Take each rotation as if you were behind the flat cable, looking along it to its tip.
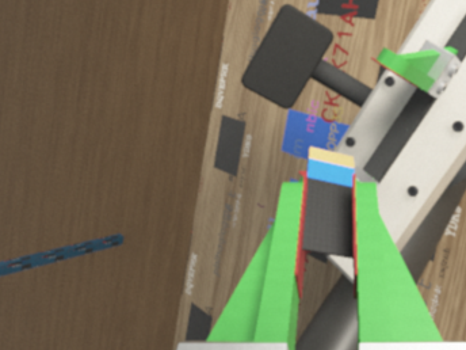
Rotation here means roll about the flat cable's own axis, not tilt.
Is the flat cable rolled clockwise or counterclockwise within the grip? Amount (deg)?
clockwise, 19°
